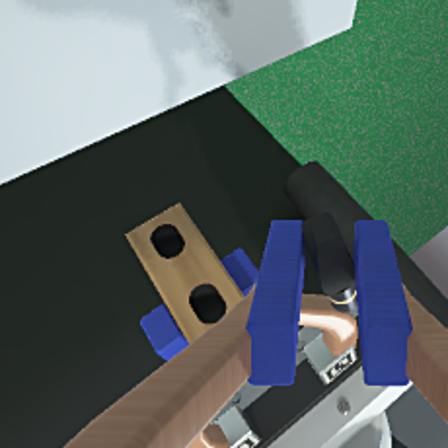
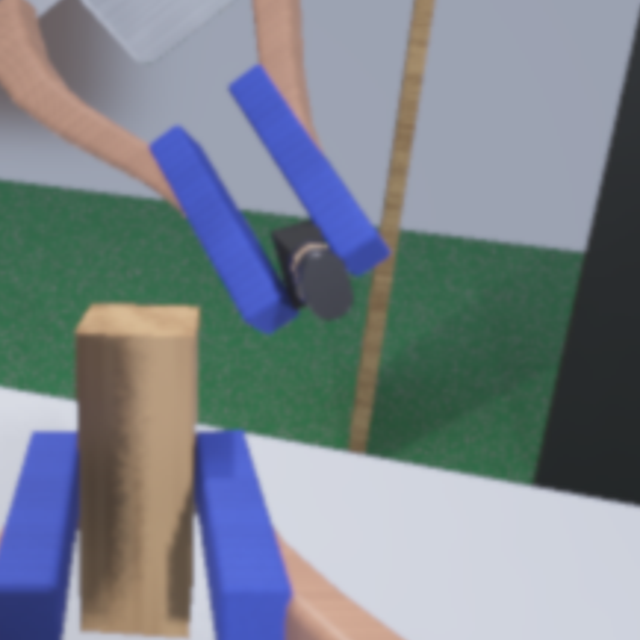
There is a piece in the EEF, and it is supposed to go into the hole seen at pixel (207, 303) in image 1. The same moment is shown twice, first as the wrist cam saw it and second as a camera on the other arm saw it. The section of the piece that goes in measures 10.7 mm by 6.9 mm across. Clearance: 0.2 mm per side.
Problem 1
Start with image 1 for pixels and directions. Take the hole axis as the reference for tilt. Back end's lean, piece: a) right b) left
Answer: b

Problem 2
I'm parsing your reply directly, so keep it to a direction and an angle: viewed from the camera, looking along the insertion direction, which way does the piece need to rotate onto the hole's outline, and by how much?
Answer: counterclockwise 17°

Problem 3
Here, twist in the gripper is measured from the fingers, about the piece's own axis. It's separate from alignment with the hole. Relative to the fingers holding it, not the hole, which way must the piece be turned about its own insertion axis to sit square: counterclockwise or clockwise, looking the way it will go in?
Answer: Clockwise

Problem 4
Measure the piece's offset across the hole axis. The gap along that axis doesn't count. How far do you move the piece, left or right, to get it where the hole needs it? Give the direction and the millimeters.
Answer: 31.4 mm left
